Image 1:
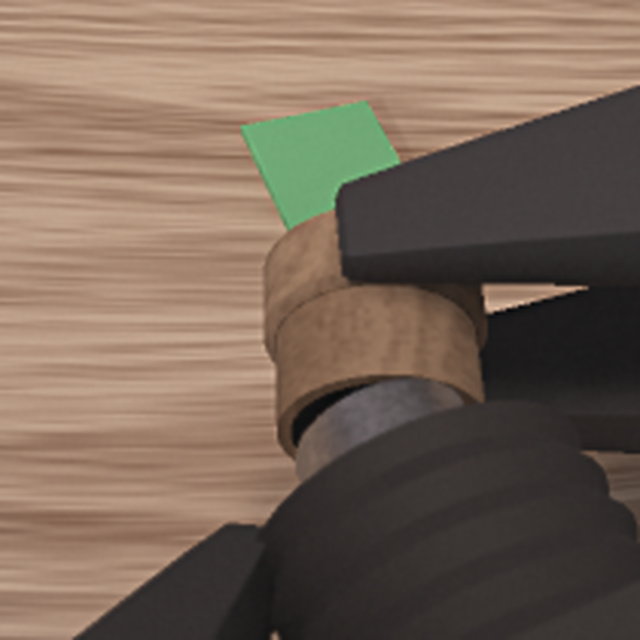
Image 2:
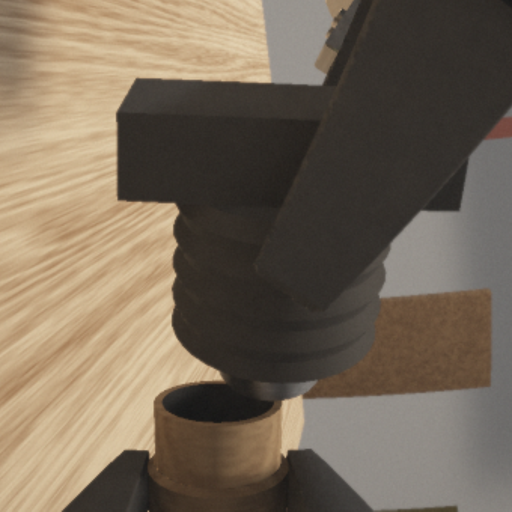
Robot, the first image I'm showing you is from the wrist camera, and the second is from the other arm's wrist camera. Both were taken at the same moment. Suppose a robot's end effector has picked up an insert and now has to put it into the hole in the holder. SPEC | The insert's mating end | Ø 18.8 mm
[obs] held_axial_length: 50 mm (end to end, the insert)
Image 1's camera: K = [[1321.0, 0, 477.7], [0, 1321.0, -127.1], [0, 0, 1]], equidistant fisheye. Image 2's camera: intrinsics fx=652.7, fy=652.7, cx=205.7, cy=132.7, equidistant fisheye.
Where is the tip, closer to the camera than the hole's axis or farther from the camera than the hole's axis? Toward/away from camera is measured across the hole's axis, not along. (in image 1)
closer

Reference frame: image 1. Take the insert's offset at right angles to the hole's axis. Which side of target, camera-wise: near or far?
Near.

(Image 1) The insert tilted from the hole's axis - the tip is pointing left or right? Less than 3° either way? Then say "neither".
left

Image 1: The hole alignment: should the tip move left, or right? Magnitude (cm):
0.1 cm right

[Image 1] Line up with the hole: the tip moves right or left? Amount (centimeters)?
0.1 cm right

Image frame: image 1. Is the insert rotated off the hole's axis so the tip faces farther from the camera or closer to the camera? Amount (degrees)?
3.0° farther

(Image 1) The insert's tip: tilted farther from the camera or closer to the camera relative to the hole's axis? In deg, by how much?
3.0° farther
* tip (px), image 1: (377, 434)
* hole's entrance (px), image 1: (382, 431)
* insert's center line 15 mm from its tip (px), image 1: (437, 547)
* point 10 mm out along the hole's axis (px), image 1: (387, 508)
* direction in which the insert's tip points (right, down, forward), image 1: [-0.43, -0.48, 0.77]
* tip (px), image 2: (268, 369)
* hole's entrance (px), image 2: (218, 401)
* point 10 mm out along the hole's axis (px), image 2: (217, 350)
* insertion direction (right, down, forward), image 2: [0.01, 1.00, -0.04]
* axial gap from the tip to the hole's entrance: 0.6 cm
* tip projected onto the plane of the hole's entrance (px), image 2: (268, 399)
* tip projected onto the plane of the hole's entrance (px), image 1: (374, 387)

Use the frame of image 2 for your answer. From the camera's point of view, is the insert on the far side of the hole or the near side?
The far side

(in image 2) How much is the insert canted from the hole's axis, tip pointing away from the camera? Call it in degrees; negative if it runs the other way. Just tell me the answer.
19.3

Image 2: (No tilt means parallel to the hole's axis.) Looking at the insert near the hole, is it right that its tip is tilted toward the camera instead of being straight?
No
